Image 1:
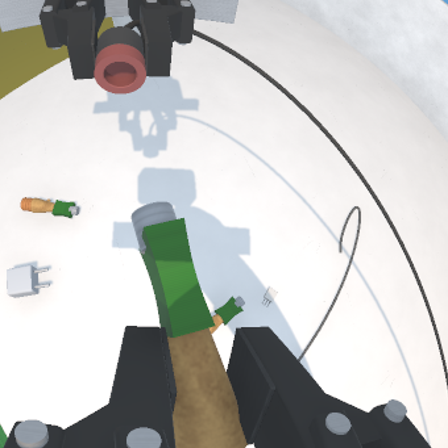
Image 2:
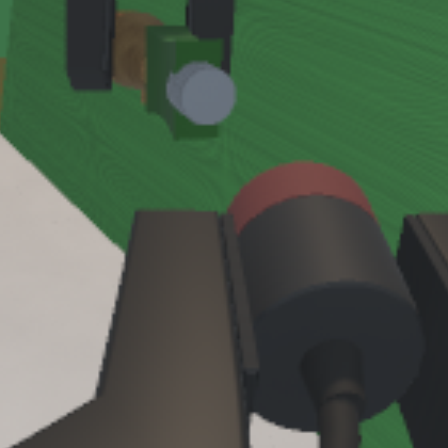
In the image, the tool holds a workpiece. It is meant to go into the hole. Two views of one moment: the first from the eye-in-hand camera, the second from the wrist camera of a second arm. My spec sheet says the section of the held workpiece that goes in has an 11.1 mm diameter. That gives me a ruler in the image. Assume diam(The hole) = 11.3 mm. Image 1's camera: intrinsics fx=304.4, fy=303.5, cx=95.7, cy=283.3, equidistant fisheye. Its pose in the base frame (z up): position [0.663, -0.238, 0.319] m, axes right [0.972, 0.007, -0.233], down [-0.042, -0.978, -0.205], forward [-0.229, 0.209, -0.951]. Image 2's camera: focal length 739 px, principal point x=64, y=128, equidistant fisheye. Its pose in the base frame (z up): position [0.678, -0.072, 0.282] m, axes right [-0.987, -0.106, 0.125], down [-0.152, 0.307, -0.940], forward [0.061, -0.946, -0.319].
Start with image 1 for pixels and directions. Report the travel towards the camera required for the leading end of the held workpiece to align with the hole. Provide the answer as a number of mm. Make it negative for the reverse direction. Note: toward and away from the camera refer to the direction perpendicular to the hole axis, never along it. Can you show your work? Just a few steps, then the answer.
Image 1: leading end at x=151, y=210, hole at x=120, y=75
Image 2: leading end at x=209, y=97, hole at x=297, y=231
Let g be the gap along the axis, d the offset away from image 1's camera, and s the offset to the right in image 1
s ≈ 8.2 mm
In image 1 it looks 33.4 mm out along the axis: 0.56 g + 0.82 d - 0.05 s = 33.4
In image 2 it looks 28.4 mm out along the axis: 0.52 g - 0.79 d + 0.31 s = 28.4
Solving: g = 55.1 mm, d = 3.6 mm
Answer: 3.6
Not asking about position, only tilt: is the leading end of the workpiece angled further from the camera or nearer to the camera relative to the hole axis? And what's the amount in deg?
9 degrees nearer
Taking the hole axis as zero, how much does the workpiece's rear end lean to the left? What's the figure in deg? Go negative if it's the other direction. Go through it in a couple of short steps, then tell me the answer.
Leading end at x=151, y=210
50 mm back along its center line: x=201, y=404
If it were straight, that would be at x=148, y=418
The difference has a component of 56.5 px to the right
At about 4.27 px/mm, that's 56.5 / 4.27 = 13.2 mm
Its rear end leans asin(13.2 / 50) = 15° that way, so its leading end points to the left
Answer: -15
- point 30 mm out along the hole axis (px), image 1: x=119, y=132
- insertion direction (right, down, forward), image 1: [0.05, -0.96, 0.28]
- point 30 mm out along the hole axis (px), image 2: x=269, y=133
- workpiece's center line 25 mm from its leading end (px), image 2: x=173, y=73
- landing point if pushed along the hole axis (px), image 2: x=226, y=254
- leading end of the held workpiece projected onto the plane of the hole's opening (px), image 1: x=143, y=82
